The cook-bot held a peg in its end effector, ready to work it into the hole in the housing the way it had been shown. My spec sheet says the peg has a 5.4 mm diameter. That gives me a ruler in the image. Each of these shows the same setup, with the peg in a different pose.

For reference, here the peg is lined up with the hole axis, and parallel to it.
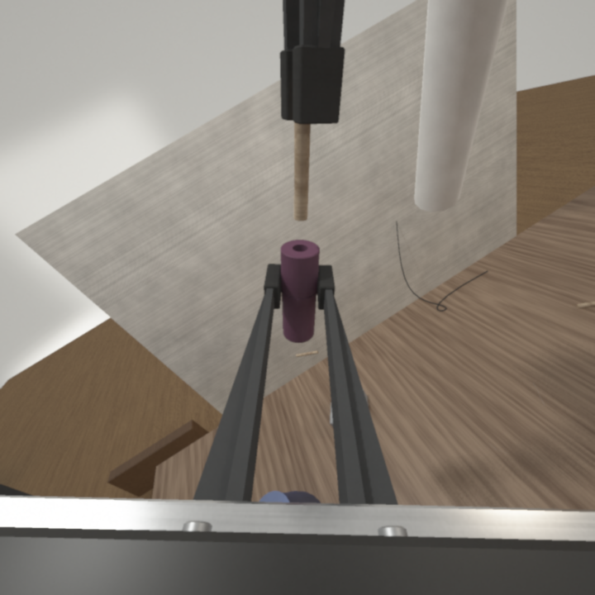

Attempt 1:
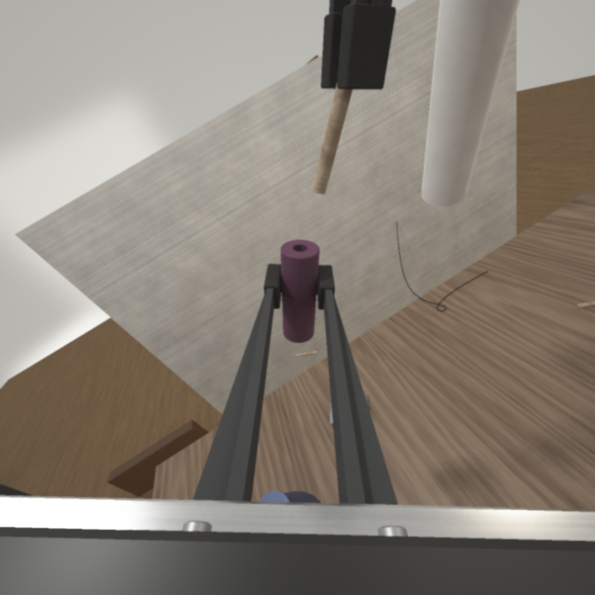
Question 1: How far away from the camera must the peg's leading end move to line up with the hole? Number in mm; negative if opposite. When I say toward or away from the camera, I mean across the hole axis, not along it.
-3.1

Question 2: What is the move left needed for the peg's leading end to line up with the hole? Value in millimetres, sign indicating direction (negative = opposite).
6.5

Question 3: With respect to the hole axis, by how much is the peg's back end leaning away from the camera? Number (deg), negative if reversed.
4

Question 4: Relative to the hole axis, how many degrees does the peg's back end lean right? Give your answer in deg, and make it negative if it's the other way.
11

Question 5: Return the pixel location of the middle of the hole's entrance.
(300, 248)

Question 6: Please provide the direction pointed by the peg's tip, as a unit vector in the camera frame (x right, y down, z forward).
[-0.21, 0.81, 0.55]

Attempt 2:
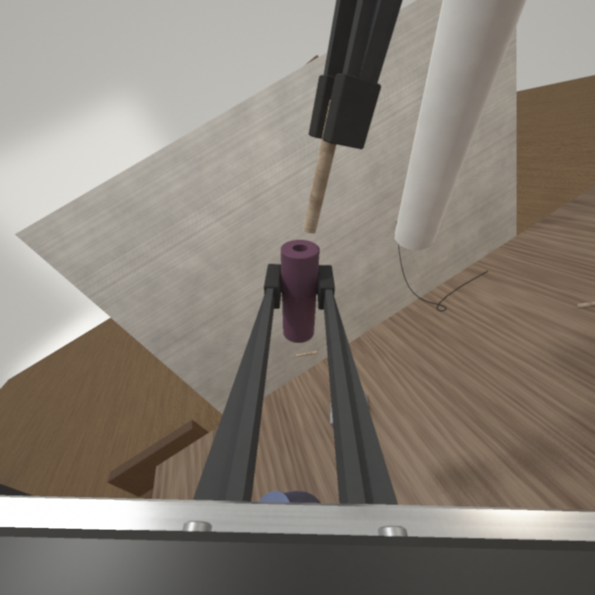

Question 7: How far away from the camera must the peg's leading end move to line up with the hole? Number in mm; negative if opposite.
-0.3

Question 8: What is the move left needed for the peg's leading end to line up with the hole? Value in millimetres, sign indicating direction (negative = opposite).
3.6

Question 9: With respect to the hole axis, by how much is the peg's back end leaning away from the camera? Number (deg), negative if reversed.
4

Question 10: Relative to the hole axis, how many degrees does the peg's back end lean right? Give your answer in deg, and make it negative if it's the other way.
10

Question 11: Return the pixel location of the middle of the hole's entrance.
(300, 248)

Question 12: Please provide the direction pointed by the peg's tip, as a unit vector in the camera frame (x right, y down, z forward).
[-0.19, 0.81, 0.55]

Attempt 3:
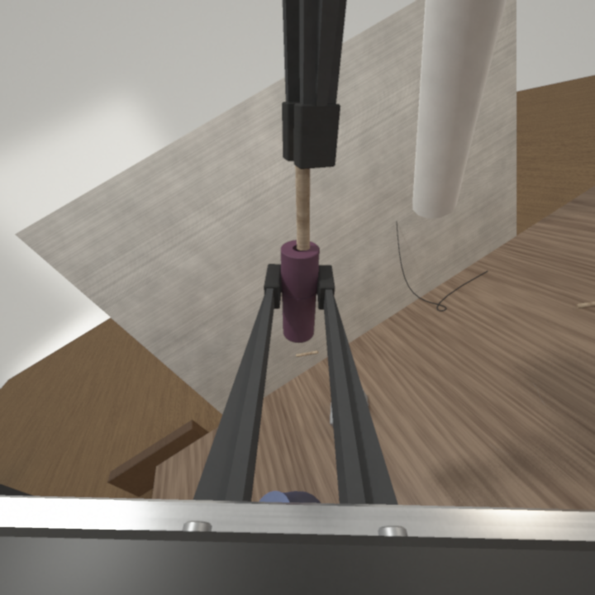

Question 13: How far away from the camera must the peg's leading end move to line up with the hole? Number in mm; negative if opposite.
0.8

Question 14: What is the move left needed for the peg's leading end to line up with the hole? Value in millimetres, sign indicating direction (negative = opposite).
1.4

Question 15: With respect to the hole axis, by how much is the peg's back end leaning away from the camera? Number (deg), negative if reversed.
3

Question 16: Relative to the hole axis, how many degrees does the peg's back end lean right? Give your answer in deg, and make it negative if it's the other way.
-2

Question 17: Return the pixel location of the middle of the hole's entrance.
(300, 248)

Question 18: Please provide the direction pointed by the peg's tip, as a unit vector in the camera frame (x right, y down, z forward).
[0.02, 0.82, 0.57]

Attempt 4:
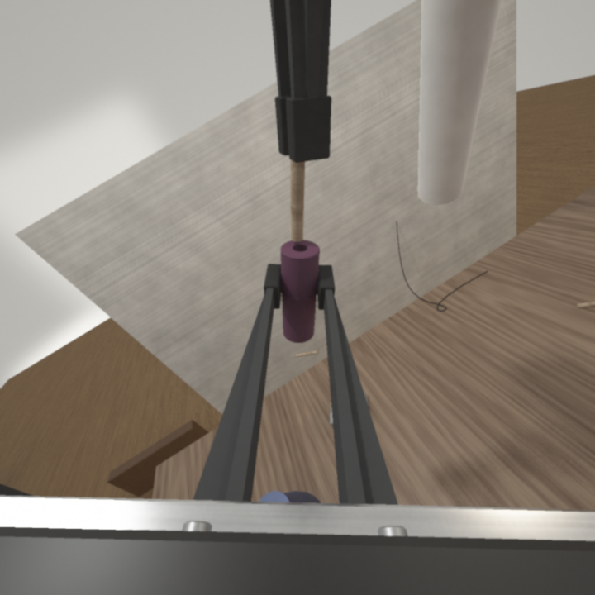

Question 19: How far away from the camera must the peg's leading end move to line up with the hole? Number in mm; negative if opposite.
-4.3

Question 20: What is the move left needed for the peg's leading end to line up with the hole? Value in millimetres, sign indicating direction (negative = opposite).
-1.4

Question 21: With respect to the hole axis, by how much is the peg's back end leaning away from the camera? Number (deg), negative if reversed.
0

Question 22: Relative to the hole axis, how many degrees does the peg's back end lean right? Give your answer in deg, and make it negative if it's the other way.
0

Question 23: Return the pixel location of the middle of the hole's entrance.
(300, 248)

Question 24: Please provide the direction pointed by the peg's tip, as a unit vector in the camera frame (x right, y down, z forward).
[-0.01, 0.79, 0.61]

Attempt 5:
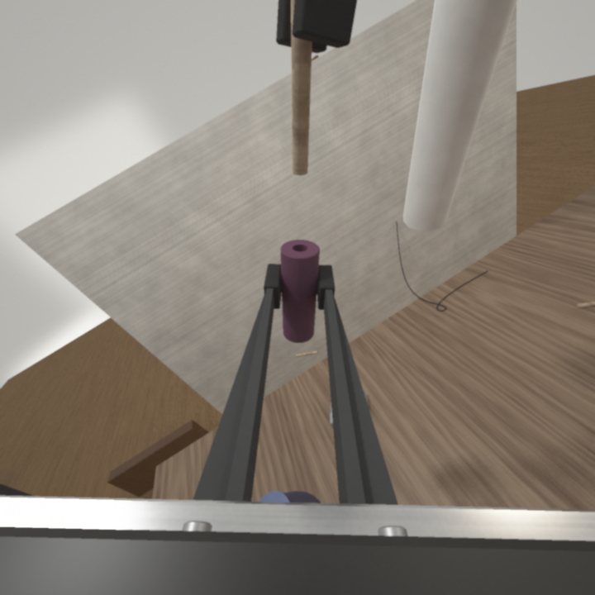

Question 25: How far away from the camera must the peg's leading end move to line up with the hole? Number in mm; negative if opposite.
2.7

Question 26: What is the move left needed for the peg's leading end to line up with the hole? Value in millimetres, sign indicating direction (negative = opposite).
-0.5

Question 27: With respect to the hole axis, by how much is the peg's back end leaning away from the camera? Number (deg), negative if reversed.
-10

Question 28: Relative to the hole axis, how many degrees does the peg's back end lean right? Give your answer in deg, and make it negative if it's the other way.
0

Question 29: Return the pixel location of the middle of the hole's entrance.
(300, 248)

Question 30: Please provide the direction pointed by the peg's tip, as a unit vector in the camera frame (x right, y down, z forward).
[-0.01, 0.67, 0.74]
